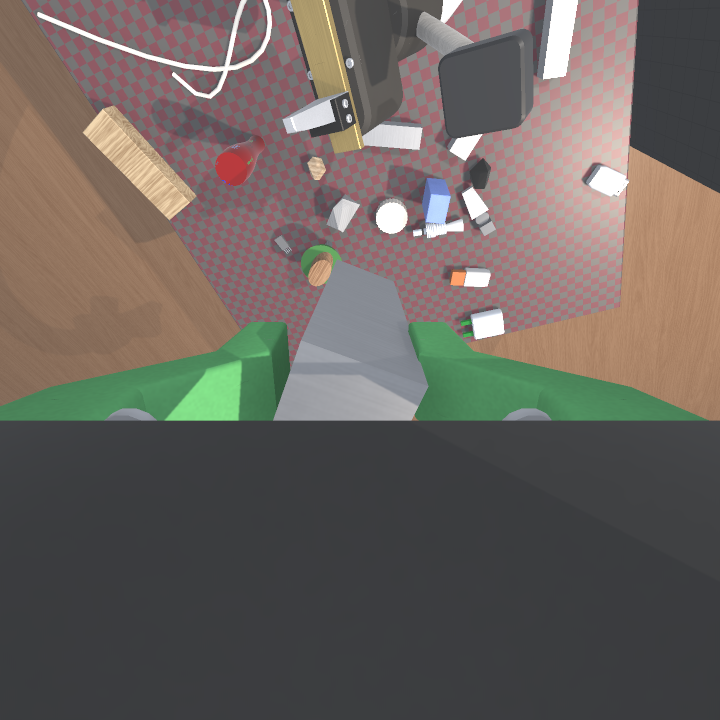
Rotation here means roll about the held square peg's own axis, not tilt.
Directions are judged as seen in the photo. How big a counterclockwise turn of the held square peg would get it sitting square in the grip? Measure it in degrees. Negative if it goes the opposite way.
21
